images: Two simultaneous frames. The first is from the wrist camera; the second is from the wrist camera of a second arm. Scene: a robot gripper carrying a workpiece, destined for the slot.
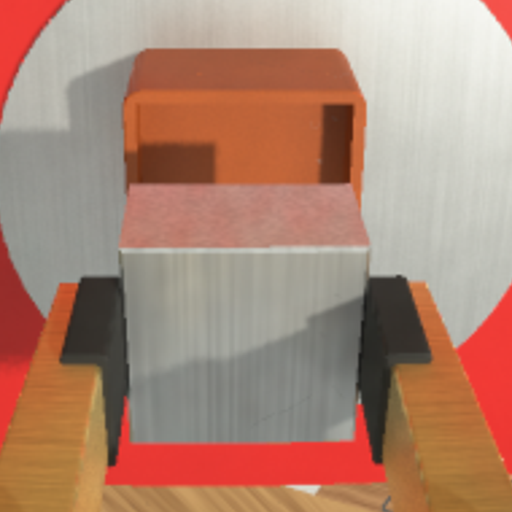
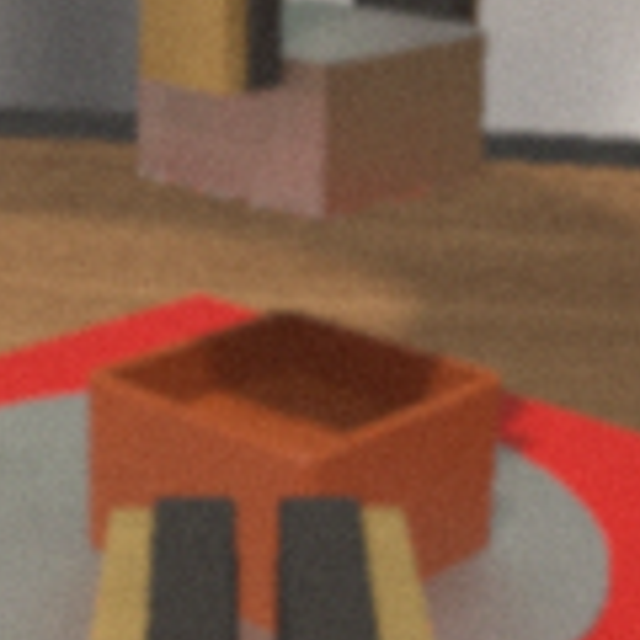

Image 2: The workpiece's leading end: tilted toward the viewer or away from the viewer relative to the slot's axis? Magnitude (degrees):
0°

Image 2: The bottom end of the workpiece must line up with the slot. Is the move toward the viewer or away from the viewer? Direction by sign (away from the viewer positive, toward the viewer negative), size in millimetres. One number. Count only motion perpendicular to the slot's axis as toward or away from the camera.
-0.8

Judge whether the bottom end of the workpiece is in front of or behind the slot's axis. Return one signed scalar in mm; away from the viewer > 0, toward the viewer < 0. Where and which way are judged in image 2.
0.8

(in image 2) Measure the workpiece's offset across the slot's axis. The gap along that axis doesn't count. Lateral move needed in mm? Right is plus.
-1.8 mm

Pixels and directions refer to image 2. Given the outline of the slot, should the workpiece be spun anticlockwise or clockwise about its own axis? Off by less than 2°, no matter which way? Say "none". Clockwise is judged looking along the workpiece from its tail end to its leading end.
none

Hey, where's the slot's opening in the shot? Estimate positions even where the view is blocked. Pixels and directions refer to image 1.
(244, 203)

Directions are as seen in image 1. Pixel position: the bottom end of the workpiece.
(239, 279)

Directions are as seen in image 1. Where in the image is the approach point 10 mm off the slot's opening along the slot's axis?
(245, 224)

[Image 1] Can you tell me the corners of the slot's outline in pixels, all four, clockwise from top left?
(135, 104), (354, 103), (343, 292), (142, 293)

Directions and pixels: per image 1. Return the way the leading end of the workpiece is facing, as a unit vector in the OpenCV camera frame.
[-0.01, -0.36, 0.93]

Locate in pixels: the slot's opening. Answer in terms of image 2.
(295, 375)

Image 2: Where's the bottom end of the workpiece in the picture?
(311, 175)

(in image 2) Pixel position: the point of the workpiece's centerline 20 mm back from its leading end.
(314, 54)

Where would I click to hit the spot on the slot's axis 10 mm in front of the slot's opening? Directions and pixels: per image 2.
(296, 318)

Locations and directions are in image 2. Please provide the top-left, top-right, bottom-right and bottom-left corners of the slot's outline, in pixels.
(100, 373), (287, 311), (487, 375), (305, 452)

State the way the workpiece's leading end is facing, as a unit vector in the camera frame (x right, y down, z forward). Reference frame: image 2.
[-0.01, 0.96, 0.28]

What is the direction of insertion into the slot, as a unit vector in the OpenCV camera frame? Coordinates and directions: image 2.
[-0.01, 0.96, 0.28]

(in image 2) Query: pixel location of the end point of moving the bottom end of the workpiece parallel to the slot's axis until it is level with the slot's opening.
(306, 373)

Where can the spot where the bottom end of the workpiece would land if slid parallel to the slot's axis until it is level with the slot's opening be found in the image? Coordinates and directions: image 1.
(236, 199)
